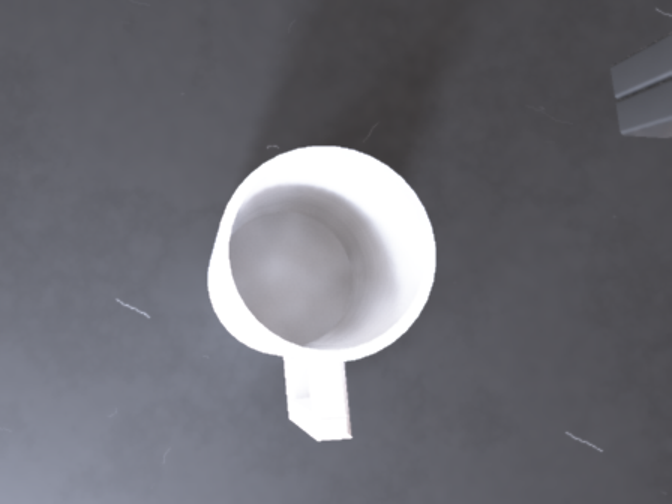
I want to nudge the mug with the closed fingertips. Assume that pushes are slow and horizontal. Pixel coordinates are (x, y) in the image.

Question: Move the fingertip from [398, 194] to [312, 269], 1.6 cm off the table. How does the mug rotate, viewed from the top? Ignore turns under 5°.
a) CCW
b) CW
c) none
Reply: c
